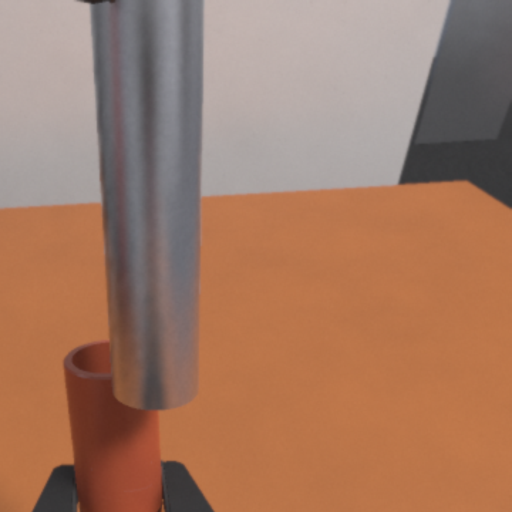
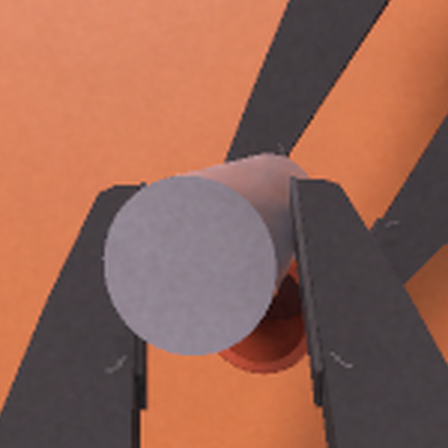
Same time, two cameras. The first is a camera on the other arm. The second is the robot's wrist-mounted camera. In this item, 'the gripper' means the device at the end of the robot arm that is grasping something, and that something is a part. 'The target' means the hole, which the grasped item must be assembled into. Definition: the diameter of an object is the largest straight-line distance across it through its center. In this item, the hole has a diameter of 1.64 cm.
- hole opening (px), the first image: [109, 356]
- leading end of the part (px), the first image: [154, 387]
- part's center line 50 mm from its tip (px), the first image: [148, 99]
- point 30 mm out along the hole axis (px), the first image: [98, 218]
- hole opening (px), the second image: [259, 312]
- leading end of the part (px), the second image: [269, 201]
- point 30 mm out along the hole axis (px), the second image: [240, 351]
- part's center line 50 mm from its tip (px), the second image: [239, 225]
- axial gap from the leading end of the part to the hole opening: 0 mm
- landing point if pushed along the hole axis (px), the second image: [269, 201]
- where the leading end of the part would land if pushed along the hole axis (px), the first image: [154, 389]
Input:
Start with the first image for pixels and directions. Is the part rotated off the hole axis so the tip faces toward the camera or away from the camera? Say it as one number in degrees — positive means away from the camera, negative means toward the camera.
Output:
2
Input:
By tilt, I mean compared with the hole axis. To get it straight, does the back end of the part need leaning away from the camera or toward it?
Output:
Away from the camera
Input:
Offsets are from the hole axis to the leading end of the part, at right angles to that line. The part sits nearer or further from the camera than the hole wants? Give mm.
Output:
Nearer, 16 mm.
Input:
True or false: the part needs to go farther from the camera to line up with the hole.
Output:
True
